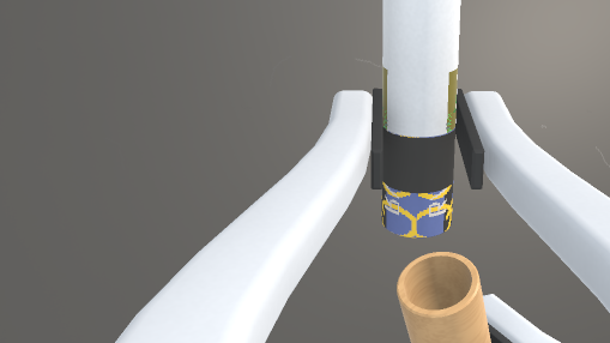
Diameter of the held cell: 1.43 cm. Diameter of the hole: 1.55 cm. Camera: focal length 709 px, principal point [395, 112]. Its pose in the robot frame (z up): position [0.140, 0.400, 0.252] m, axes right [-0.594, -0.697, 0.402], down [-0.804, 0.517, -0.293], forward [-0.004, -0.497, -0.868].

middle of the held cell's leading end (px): [416, 222]
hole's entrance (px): [437, 281]
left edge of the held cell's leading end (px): [381, 223]
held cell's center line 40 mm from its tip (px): [421, 30]
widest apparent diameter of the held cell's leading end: 70 px
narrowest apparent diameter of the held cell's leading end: 33 px
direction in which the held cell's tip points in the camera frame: [-0.01, 0.94, 0.33]
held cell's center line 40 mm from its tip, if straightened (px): [377, 57]
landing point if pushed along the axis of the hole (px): [432, 287]
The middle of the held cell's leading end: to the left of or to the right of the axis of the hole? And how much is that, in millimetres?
left, 1.4 mm
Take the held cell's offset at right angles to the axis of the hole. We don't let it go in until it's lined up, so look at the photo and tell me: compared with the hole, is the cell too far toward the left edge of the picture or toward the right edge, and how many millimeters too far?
Toward the left edge, 1.4 mm
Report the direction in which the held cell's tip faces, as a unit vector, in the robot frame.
[-0.76, 0.33, -0.56]
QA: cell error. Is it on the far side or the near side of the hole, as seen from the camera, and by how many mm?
Near side, 1.3 mm
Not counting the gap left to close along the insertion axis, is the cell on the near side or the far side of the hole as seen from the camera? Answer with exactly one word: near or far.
near
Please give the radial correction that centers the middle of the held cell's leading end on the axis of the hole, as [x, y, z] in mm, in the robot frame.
[0.1, -1.9, -0.1]
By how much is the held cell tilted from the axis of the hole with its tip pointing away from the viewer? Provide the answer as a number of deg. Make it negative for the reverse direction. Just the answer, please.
-15
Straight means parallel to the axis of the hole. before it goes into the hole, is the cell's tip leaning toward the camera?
yes
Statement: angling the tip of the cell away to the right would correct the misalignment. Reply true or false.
true
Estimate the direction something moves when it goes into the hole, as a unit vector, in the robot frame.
[-0.76, 0.00, -0.65]
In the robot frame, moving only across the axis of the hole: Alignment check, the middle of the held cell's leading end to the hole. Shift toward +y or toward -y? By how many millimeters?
-y, 1.9 mm
